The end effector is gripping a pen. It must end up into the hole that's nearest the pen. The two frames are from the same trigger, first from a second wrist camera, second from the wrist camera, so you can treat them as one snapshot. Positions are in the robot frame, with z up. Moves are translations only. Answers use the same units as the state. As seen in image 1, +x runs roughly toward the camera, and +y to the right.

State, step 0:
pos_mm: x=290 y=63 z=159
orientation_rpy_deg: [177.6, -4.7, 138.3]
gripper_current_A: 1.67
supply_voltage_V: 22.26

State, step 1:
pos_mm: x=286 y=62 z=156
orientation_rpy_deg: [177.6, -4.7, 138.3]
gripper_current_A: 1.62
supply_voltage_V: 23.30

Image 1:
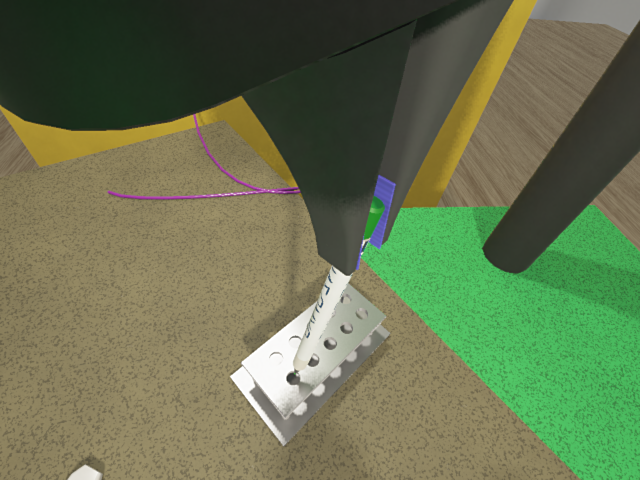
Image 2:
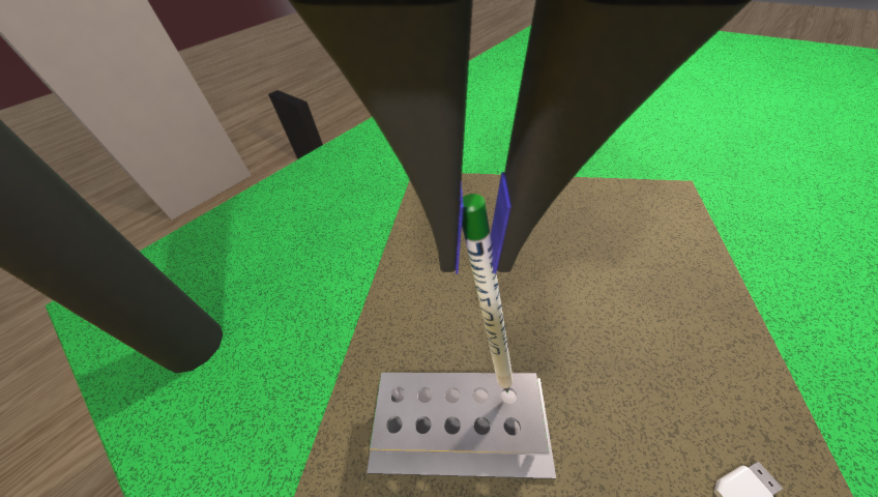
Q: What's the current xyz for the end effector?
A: x=286 y=62 z=156
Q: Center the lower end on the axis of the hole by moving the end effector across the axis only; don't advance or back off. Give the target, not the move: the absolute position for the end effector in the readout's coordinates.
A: x=287 y=61 z=156
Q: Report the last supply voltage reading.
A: 23.30 V
